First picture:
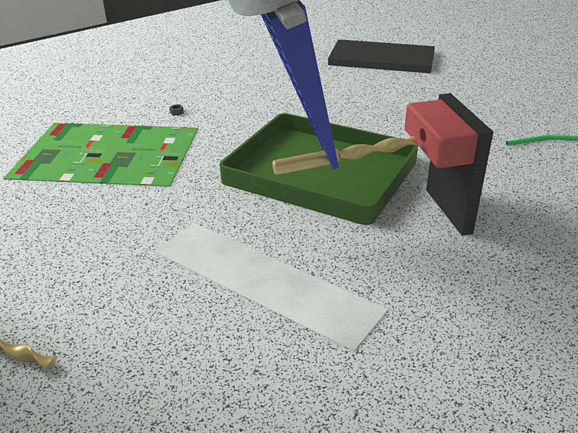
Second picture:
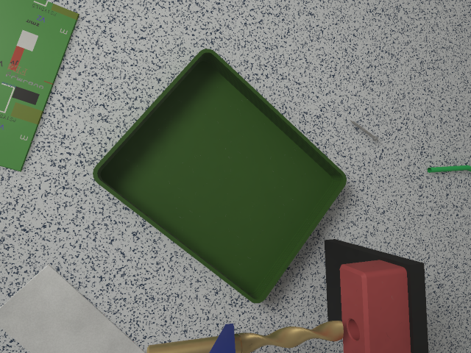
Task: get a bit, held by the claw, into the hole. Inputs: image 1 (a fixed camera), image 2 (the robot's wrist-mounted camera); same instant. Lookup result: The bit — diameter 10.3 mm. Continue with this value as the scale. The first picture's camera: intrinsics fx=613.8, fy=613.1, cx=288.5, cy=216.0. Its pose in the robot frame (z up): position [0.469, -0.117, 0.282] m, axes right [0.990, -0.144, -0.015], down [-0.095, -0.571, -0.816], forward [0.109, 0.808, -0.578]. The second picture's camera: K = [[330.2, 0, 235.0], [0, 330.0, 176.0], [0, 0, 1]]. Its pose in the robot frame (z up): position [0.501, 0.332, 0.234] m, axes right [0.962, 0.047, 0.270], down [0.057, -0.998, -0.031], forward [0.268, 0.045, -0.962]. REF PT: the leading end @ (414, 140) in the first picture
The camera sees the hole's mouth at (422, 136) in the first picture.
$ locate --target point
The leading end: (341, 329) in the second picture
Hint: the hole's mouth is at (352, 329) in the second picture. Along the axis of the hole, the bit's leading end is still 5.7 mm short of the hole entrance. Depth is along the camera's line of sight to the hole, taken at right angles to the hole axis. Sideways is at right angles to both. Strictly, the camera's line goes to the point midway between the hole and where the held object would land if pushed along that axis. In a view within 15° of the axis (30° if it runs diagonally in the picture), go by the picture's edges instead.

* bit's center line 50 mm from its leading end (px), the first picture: (348, 153)
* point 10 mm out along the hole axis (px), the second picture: (337, 332)
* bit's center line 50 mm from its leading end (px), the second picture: (254, 342)
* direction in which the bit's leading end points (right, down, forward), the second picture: [0.98, -0.03, 0.21]
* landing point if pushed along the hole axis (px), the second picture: (350, 328)
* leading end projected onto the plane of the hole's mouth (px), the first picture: (422, 139)
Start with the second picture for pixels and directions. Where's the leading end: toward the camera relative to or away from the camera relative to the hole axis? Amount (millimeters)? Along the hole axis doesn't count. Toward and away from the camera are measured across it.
away, 2 mm
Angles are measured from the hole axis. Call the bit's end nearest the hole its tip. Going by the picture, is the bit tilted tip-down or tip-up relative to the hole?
tip-down
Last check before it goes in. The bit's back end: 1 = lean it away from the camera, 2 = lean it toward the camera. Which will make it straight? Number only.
2
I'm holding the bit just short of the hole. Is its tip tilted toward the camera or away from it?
Toward the camera.
